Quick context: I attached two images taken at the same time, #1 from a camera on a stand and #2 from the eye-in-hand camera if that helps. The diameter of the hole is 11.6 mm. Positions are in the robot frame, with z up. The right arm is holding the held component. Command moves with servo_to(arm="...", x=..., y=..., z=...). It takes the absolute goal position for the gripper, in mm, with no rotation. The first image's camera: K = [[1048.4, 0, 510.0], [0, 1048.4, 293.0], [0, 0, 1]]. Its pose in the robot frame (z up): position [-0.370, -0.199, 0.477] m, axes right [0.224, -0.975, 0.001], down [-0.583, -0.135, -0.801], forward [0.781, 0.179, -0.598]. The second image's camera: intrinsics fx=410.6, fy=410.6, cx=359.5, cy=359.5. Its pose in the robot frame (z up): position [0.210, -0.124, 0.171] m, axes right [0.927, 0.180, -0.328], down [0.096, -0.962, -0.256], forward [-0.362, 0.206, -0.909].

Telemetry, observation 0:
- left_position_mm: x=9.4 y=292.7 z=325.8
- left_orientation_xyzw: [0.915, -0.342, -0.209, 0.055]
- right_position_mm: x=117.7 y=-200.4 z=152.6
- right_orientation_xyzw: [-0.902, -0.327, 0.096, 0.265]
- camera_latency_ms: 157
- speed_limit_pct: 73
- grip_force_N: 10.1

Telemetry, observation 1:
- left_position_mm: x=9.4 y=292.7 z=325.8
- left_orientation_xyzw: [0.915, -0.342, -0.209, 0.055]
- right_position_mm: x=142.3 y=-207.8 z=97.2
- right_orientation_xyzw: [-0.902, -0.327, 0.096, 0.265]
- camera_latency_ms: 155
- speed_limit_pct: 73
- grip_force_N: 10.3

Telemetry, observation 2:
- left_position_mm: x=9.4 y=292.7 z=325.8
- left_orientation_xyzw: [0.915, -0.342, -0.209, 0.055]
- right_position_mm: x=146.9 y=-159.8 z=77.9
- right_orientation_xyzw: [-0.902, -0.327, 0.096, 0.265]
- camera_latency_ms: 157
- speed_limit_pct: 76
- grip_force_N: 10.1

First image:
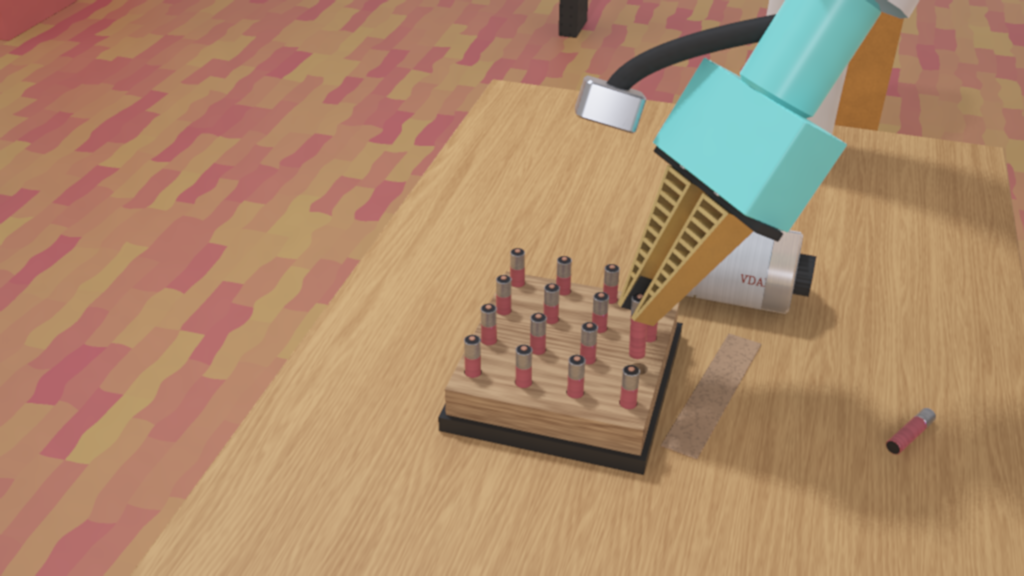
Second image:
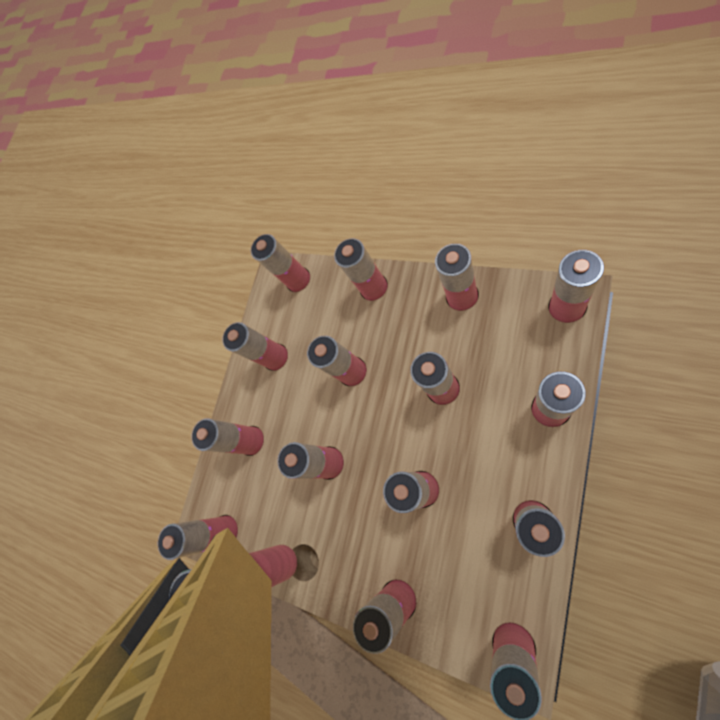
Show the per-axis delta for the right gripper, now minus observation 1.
x=4.6 y=48.0 z=-19.3
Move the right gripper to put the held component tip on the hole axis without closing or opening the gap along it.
servo_to(arm="right", x=148.5, y=-161.7, z=77.9)
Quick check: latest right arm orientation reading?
[-0.902, -0.327, 0.096, 0.265]
